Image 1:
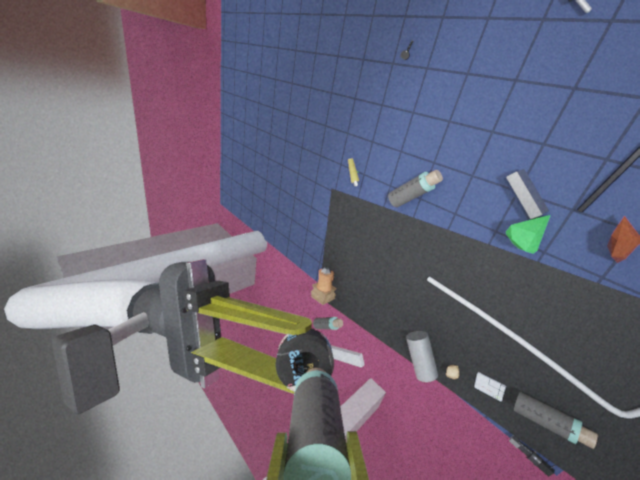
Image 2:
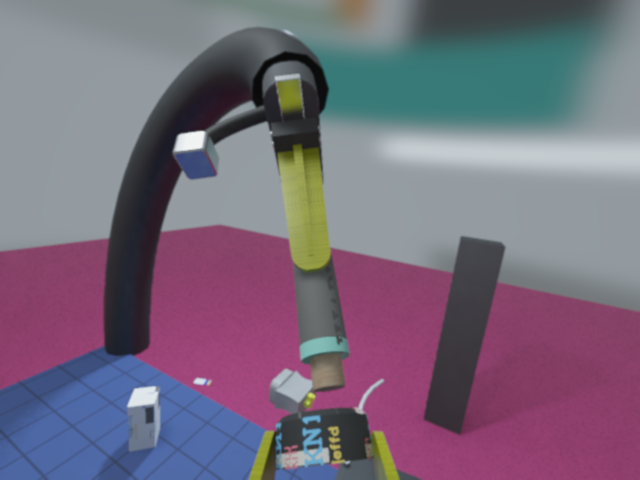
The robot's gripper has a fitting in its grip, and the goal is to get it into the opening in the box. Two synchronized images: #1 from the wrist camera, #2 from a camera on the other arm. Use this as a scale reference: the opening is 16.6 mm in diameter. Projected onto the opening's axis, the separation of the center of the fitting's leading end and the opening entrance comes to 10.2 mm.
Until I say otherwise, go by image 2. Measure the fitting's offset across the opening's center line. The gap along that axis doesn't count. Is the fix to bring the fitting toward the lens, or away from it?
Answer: Toward the lens, 5.9 mm.
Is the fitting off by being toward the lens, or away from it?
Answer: Away from the lens, 5.9 mm.
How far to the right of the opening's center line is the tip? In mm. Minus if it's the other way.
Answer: 4.9
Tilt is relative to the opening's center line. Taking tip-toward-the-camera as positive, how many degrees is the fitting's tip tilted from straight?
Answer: -2 degrees
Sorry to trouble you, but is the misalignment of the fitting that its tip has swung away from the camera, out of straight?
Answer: Yes
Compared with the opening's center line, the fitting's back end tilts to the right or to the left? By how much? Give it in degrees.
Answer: left, 2 degrees
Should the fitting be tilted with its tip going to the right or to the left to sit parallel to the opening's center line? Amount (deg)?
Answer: left, 2 degrees
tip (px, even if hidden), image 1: (316, 380)
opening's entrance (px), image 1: (305, 364)
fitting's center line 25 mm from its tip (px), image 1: (316, 404)
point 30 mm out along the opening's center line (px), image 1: (305, 391)
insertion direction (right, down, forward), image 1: [-0.05, -0.02, 1.00]
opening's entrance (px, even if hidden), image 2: (320, 414)
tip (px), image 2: (329, 388)
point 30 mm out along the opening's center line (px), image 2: (314, 341)
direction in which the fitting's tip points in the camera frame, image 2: [0.12, 0.80, -0.58]
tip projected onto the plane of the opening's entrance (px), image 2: (332, 415)
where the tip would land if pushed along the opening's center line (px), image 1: (315, 372)
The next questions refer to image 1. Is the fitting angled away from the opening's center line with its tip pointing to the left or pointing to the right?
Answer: right
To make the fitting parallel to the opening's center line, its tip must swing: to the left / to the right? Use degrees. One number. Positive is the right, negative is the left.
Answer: -2
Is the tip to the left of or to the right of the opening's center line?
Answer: right
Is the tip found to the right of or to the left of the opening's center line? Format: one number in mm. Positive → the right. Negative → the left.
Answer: 5.9
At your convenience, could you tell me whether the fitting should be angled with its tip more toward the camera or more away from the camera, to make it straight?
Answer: Toward
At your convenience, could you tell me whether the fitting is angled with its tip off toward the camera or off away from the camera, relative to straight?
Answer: Away
